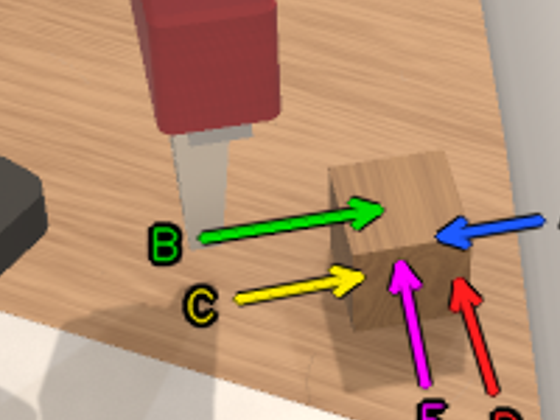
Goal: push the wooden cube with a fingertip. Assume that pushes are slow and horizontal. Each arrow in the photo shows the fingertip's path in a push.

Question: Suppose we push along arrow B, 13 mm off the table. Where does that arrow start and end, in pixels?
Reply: From (203, 238) to (376, 210)

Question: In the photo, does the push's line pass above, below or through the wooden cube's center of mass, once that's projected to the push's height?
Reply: Above it

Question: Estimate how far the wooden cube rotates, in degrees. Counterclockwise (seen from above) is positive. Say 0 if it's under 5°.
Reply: -24
